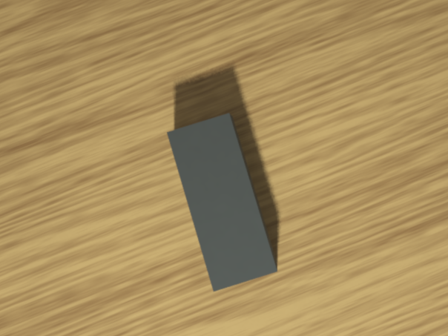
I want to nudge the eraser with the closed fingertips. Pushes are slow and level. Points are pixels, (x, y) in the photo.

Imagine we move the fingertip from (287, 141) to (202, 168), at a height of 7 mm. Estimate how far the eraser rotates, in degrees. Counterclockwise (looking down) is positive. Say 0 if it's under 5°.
38
